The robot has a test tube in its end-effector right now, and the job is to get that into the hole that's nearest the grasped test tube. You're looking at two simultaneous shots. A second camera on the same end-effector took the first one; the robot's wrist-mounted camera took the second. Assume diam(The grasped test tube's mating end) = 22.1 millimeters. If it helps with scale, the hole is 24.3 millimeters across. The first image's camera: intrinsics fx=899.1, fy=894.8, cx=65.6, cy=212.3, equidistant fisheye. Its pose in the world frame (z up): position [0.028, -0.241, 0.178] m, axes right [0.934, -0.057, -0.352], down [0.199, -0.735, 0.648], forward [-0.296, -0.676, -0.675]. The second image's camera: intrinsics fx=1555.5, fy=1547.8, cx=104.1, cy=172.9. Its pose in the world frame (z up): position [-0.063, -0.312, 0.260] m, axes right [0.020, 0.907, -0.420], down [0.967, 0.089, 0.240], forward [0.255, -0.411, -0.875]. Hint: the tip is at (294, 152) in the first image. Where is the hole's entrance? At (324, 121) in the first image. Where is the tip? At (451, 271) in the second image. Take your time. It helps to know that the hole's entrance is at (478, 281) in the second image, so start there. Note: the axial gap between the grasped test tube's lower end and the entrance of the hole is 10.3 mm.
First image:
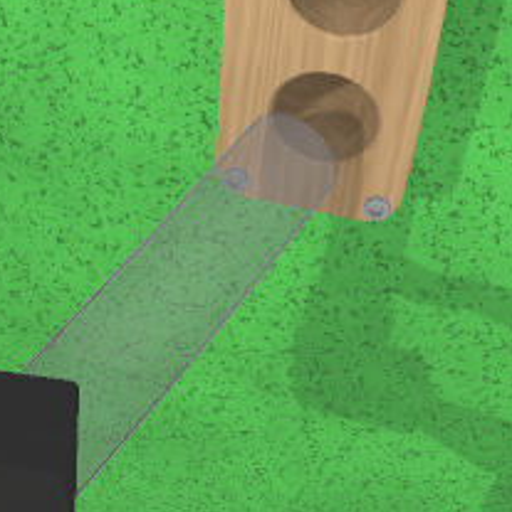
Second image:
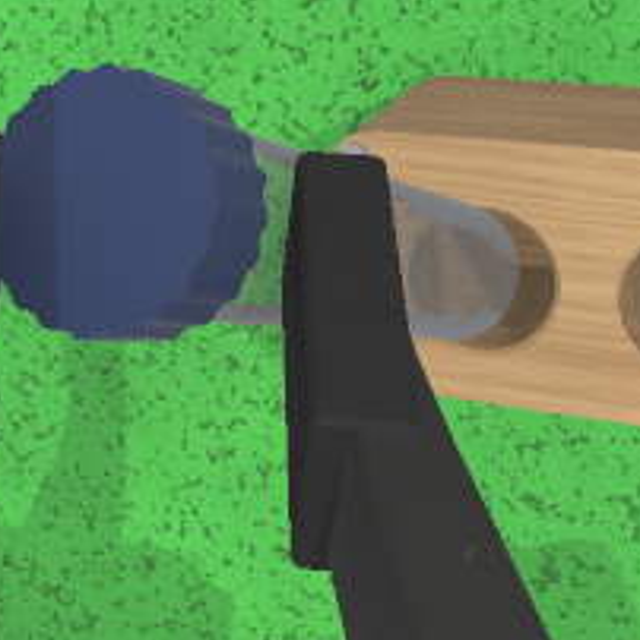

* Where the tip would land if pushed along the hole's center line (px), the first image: (302, 125)
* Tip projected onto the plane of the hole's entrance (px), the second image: (465, 252)
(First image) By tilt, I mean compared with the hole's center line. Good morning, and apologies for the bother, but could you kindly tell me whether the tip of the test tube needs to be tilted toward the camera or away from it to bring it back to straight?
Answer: Away
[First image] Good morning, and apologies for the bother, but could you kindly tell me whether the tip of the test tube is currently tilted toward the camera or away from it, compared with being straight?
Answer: Toward
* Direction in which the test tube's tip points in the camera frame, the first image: [0.64, -0.63, 0.44]
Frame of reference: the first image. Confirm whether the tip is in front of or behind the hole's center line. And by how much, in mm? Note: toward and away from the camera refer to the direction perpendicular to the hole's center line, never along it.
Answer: Behind, 3 mm
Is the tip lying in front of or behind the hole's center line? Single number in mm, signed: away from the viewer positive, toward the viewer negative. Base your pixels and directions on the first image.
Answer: 3
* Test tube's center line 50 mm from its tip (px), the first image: (158, 311)
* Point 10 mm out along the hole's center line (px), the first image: (317, 147)
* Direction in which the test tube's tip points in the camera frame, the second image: [0.51, 0.12, 0.85]
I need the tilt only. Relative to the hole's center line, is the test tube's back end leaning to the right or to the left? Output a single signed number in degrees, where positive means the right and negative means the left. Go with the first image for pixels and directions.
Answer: -19
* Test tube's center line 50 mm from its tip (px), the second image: (328, 246)
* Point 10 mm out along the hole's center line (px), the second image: (465, 300)
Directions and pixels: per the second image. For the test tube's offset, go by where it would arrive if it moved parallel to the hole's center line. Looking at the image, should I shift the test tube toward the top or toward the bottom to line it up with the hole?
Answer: Shift it toward the bottom of the image.
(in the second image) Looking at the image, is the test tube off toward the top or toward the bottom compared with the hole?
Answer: It's off toward the top of the image.
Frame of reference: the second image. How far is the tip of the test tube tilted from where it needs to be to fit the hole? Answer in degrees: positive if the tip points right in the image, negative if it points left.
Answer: +8°
